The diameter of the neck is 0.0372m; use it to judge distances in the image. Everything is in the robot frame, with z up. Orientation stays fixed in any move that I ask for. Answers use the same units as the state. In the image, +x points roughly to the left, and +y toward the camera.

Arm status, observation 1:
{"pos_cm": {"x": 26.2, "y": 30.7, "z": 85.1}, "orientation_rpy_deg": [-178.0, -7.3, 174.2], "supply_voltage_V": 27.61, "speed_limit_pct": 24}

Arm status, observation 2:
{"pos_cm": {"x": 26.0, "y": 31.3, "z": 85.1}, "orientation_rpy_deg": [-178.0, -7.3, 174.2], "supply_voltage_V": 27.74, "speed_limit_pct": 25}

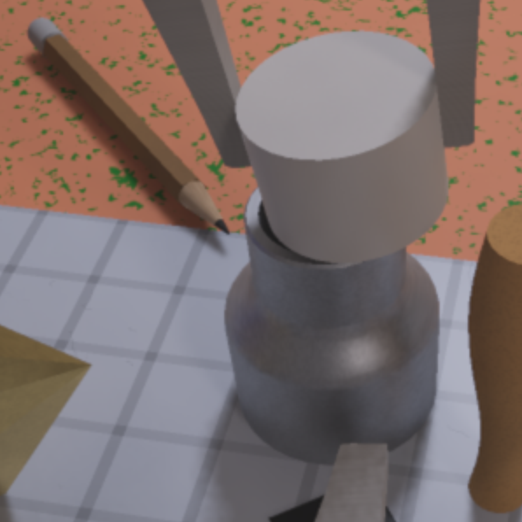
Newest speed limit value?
25%
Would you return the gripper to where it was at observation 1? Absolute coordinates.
{"x": 26.2, "y": 30.7, "z": 85.1}
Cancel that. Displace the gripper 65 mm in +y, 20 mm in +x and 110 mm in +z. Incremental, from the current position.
{"x": 2.0, "y": 6.5, "z": 11.0}
